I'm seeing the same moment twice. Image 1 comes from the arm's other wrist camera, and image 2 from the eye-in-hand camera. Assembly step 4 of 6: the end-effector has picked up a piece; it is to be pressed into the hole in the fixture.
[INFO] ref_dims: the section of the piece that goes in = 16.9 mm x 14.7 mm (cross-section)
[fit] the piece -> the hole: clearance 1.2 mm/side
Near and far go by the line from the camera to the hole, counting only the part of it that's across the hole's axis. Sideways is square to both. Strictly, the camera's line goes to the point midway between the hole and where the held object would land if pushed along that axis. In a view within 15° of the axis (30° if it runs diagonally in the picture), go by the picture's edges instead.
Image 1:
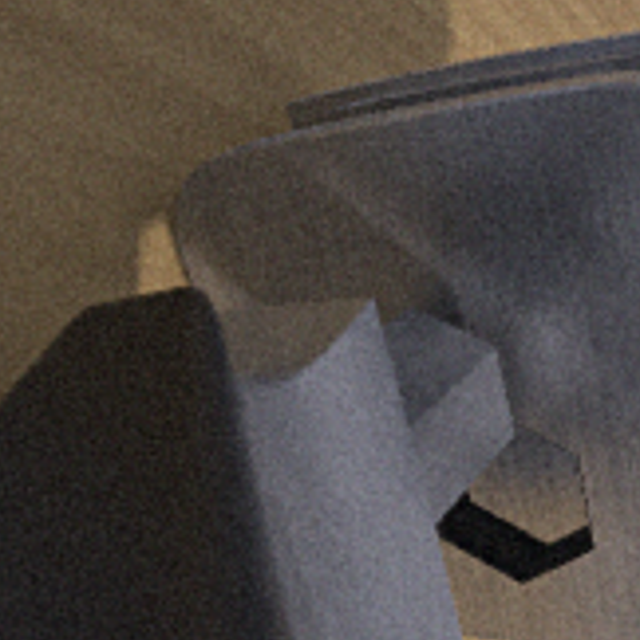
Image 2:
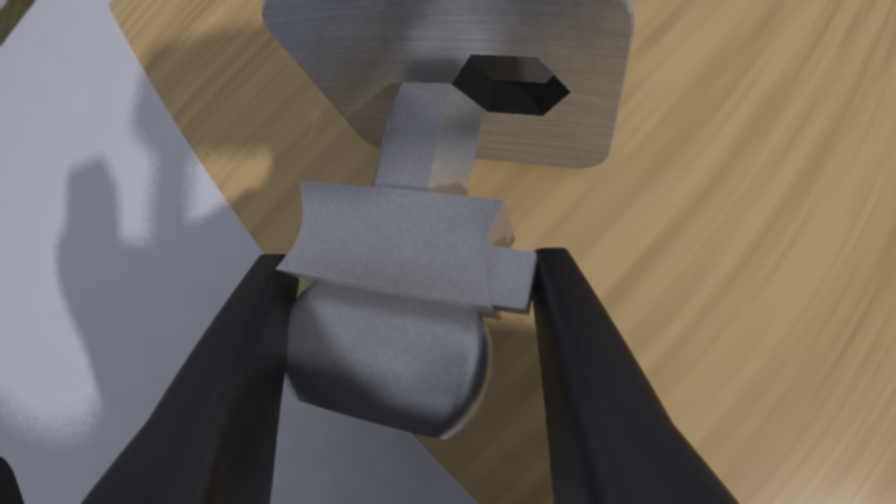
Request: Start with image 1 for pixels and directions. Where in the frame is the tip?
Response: x=436, y=389

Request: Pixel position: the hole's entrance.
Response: x=503, y=499

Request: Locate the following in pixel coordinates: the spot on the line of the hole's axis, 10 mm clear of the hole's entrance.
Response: x=457, y=554

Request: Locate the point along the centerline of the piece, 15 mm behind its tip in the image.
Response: x=350, y=468

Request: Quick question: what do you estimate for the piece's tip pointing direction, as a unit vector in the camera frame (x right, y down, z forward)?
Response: [0.54, -0.54, 0.65]

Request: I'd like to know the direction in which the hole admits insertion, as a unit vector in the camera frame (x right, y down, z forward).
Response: [0.54, -0.54, 0.65]

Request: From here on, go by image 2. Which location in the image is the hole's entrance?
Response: x=510, y=87

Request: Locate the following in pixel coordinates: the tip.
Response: x=436, y=104

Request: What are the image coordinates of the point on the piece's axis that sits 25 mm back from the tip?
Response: x=406, y=239

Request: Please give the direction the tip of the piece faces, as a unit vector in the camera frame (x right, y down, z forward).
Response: [0.18, -0.96, 0.20]

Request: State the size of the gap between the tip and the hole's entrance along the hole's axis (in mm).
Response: 3 mm

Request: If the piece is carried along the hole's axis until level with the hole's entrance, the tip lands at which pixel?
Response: x=439, y=92

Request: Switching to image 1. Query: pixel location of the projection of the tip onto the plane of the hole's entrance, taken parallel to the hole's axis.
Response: x=449, y=378

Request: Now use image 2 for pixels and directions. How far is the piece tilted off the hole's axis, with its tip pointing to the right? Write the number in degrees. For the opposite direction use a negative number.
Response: 0

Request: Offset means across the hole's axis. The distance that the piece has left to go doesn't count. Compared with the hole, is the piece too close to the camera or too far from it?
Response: Too far

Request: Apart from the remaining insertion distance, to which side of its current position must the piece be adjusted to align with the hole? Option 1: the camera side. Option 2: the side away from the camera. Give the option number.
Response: 1

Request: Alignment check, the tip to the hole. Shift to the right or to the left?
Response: Right

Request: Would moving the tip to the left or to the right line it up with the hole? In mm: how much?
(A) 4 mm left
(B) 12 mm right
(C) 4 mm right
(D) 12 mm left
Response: B

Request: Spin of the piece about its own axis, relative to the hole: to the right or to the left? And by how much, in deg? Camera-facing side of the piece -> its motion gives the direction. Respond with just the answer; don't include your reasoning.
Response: 0°

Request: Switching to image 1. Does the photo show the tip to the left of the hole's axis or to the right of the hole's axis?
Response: Left
